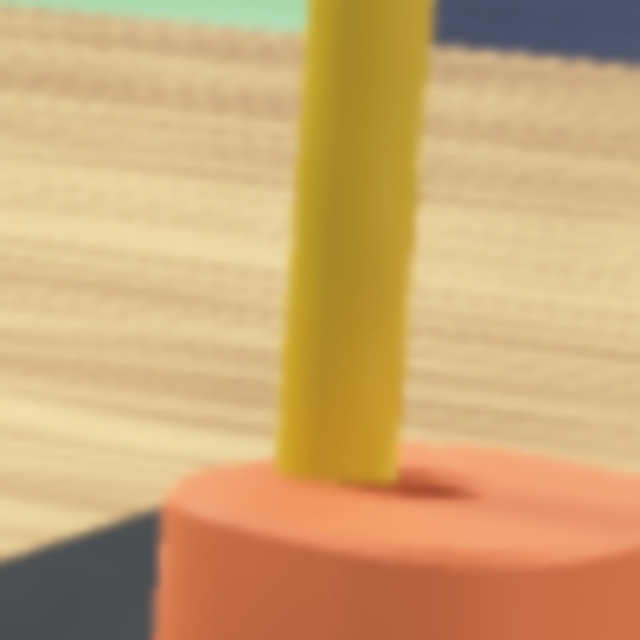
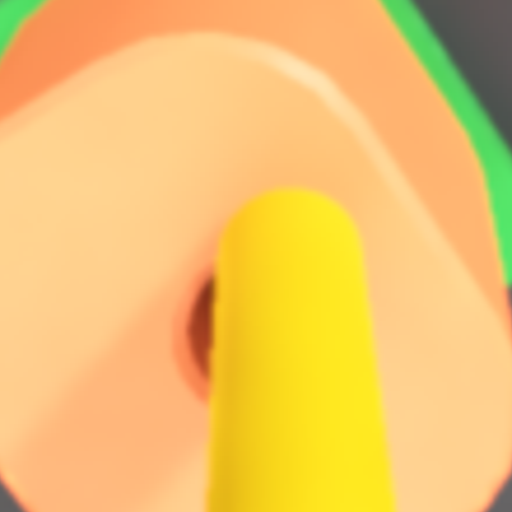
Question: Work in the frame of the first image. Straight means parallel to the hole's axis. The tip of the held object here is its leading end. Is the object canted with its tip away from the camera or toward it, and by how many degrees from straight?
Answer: Tip toward the camera, 3°

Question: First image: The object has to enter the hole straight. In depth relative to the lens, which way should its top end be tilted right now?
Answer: Toward the lens

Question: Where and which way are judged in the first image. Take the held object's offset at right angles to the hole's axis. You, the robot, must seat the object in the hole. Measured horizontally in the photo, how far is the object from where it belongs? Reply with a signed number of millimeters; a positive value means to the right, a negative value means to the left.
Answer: -6 mm

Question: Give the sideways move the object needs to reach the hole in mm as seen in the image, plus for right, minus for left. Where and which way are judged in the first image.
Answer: +6 mm

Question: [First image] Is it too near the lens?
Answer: Yes

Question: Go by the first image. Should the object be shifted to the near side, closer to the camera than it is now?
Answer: No
